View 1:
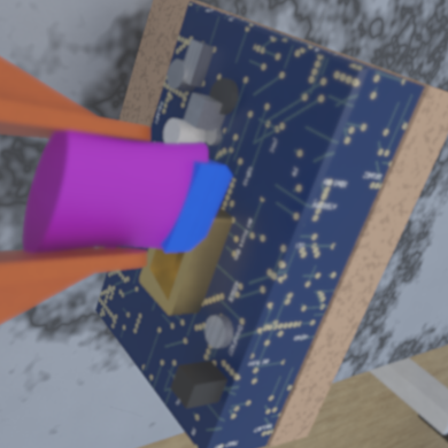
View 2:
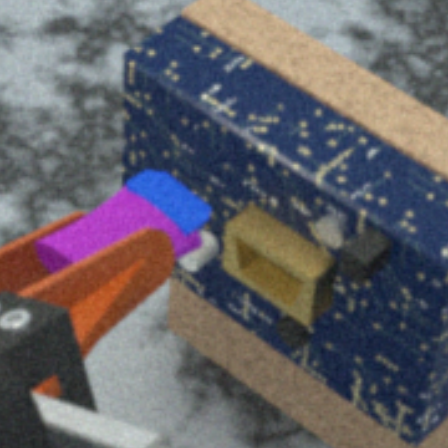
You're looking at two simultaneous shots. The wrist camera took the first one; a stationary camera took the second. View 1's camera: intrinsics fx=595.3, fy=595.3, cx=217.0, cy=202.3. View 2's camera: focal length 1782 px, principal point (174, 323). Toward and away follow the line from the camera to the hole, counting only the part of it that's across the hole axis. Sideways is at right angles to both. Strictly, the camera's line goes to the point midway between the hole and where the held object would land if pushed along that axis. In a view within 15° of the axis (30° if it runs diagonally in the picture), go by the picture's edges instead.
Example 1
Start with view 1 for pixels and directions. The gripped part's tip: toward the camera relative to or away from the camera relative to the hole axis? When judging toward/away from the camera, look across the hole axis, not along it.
toward
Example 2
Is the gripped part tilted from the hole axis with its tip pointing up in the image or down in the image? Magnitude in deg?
2.5° up
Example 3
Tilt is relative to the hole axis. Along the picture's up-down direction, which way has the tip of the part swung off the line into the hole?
Upward
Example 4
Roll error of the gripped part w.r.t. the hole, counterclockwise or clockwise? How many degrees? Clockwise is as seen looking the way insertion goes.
4.8° clockwise
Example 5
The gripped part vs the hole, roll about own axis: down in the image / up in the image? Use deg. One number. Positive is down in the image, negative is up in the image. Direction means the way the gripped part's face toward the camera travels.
+4.8
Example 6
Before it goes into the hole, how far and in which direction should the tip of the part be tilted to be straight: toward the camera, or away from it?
5.1° toward the camera
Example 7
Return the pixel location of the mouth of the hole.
(169, 250)
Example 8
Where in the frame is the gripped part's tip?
(208, 197)
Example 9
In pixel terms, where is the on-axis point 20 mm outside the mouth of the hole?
(81, 250)
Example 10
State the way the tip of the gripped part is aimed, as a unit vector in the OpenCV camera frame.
[0.71, 0.01, 0.71]
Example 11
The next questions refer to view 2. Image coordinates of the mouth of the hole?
(267, 274)
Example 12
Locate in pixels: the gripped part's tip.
(185, 200)
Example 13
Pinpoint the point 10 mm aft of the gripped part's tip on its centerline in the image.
(151, 223)
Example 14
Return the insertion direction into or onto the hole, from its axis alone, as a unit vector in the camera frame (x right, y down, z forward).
[0.68, -0.55, 0.49]
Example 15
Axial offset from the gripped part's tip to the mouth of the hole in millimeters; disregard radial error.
5.5 mm
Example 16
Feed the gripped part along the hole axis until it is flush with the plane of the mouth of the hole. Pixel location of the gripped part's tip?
(204, 186)
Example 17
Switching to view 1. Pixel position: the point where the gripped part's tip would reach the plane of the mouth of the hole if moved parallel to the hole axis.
(231, 199)
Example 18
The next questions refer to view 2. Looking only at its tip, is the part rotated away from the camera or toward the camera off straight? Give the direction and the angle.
Away from the camera, 4.9°
